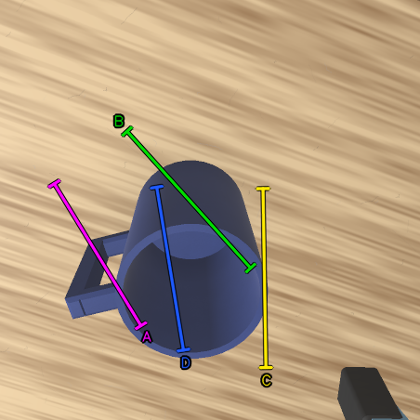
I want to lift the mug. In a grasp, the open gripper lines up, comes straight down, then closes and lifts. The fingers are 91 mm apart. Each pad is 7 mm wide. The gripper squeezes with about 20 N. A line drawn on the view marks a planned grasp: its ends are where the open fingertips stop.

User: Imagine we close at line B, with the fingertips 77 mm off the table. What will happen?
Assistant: A finger hits the mug on the way in.
